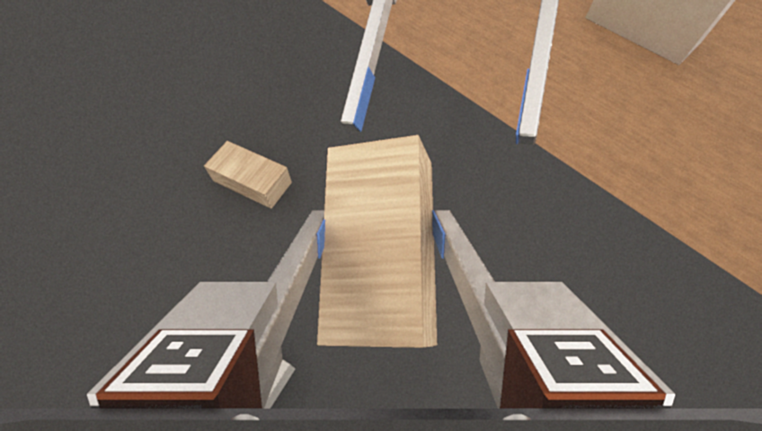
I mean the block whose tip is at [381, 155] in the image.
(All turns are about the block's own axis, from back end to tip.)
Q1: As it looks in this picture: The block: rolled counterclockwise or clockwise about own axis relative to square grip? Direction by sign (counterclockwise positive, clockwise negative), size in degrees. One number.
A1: 18

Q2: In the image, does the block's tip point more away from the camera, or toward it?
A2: Away

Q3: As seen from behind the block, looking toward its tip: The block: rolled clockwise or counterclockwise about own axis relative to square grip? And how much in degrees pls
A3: 18° counterclockwise
